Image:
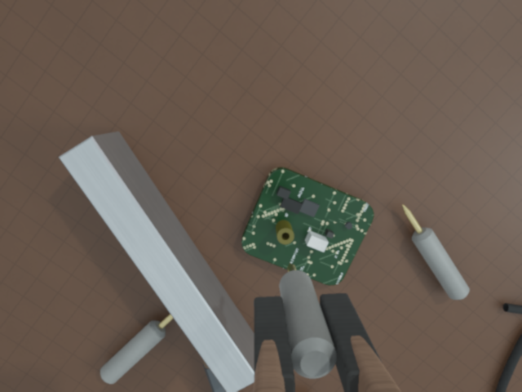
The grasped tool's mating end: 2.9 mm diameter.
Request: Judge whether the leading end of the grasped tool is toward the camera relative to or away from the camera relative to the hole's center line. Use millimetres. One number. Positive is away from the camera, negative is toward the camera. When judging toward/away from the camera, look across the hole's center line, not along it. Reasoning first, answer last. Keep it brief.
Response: Tip at (290, 263), hole at (285, 236)
Gap along the axis ≈ 30.9 mm
Pushed straight in, it lands at (283, 236)
Its miss has a component of 0.5 px toward the camera
Scale that way ≈ 2.12 px/mm
Offset = 0.5 / 2.12 = 0.2 mm
=> -0.2
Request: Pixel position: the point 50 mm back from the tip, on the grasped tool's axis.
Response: (309, 341)
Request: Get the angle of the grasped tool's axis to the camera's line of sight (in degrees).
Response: 23 deg
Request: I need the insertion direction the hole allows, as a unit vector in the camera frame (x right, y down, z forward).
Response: [-0.02, -0.22, 0.97]
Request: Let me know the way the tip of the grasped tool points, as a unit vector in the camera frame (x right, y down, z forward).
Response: [-0.02, -0.22, 0.98]
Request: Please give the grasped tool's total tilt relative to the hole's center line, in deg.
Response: 0 deg
